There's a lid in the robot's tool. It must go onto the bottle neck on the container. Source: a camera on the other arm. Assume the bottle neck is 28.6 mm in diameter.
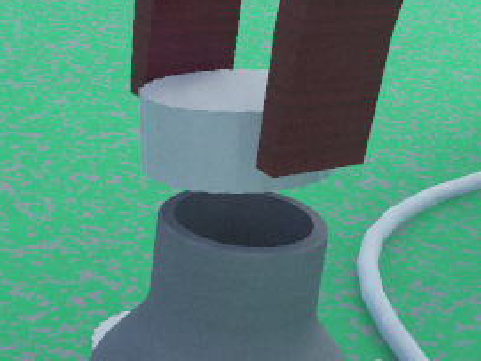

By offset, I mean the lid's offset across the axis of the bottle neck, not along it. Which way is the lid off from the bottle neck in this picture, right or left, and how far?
Left, 2 mm

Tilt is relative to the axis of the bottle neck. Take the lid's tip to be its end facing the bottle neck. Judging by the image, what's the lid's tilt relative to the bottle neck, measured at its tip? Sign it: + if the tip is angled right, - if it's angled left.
8°

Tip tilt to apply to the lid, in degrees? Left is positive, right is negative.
+8°

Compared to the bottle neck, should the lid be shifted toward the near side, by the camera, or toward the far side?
Toward the near side, 3 mm.

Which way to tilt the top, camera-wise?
Toward the camera.
